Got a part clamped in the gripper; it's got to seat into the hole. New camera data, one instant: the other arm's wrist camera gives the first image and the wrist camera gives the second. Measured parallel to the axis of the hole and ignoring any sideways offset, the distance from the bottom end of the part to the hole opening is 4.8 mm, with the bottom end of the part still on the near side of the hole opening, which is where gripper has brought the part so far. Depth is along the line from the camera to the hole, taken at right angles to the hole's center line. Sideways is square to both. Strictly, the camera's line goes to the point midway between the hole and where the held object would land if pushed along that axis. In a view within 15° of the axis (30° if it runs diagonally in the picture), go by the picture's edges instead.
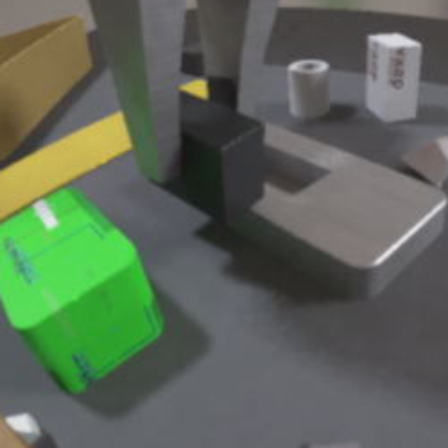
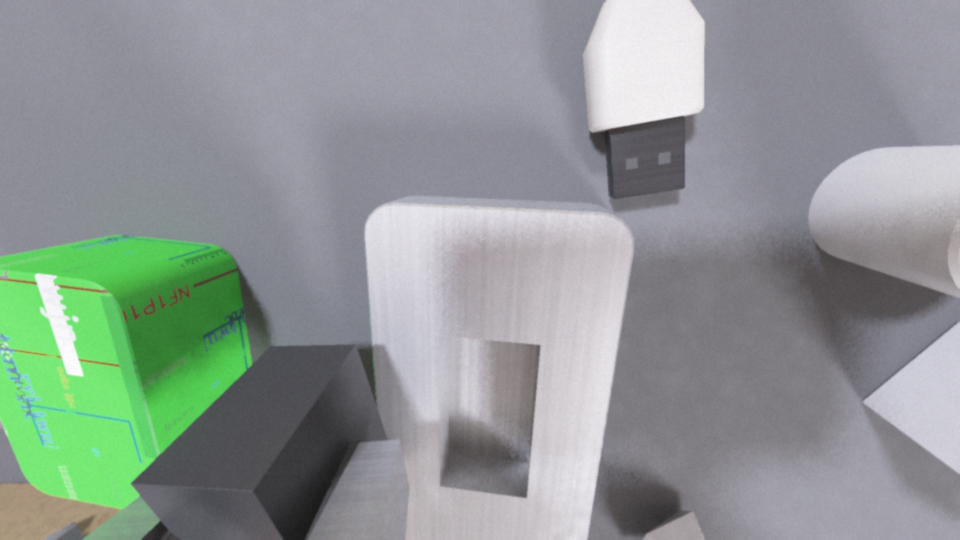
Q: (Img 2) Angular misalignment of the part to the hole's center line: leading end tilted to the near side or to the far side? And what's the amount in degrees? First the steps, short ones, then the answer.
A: Leading end at x=340, y=415
20 mm back along its center line: x=279, y=518
If it were straight, that would be at x=275, y=504
The difference has a component of 12.6 px to the far side
At about 4.38 px/mm, that's 12.6 / 4.38 = 2.9 mm
Its tail end leans asin(2.9 / 20) = 8° that way, so its leading end points to the near side
=> Near side, 8°
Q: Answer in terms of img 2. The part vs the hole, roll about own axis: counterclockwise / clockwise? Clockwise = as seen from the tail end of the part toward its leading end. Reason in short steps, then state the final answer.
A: Across its leading end, its midline runs from x=303, y=414 to x=380, y=416
Matched to the hole, that would run from x=301, y=410 to x=381, y=420
So it's rolled about 8° counterclockwise
=> Counterclockwise
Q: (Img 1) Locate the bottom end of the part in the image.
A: x=203, y=188
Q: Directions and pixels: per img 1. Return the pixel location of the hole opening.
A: x=274, y=165
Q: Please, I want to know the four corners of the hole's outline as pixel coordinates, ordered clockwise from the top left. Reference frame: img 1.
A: x=220, y=161, x=259, y=141, x=333, y=171, x=293, y=196
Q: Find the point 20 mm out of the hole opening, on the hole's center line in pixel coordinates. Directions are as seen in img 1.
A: x=269, y=114
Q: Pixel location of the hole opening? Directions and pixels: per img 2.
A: x=485, y=422
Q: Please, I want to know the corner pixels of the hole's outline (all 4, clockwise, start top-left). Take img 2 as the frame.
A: x=438, y=335, x=540, y=344, x=527, y=498, x=439, y=486
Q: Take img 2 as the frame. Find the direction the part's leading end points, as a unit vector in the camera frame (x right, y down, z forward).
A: [0.13, -0.44, 0.89]
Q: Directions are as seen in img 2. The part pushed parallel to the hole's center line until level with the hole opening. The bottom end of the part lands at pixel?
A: x=351, y=400
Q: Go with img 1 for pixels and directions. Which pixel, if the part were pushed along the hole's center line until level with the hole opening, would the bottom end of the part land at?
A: x=206, y=200
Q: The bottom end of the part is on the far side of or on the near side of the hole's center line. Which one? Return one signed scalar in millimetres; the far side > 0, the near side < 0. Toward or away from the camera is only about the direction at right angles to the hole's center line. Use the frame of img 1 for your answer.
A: -16.0
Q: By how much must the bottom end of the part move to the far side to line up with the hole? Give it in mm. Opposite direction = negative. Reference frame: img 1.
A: 16.0
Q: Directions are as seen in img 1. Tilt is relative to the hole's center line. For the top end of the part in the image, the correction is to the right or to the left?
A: left
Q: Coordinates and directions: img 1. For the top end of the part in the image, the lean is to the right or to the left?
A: right
